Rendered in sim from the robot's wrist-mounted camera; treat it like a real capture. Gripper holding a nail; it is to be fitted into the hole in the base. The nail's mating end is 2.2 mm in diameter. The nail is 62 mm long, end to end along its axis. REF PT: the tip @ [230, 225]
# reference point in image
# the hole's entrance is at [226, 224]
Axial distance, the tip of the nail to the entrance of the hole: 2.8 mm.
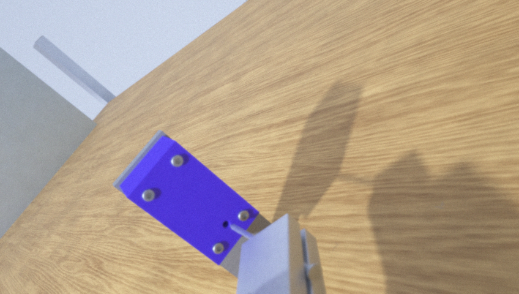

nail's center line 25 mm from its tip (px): [257, 240]
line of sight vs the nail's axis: 26 degrees
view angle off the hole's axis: 26 degrees
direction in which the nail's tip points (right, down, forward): [-0.45, -0.06, 0.89]
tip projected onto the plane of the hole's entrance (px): [227, 223]
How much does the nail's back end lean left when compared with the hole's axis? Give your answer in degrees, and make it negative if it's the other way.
-2
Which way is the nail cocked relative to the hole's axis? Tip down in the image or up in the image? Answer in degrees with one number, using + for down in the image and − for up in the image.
3
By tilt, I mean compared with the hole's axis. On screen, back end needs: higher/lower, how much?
Lower, 3°
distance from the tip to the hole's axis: 0.7 mm
